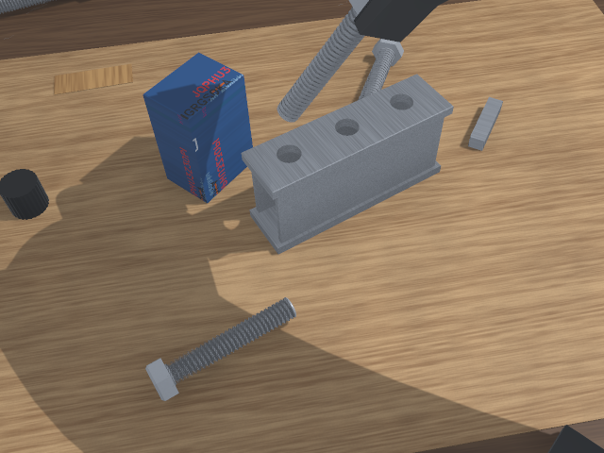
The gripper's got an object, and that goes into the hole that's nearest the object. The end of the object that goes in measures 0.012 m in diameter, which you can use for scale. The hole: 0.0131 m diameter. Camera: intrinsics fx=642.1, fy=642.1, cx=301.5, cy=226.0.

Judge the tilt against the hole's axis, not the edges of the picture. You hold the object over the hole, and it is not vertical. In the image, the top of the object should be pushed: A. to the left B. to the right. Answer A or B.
A

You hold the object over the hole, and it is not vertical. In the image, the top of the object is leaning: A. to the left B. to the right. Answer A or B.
B

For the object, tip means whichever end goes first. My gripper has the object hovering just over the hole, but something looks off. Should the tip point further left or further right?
Further right.

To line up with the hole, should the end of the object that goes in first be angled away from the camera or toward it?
toward
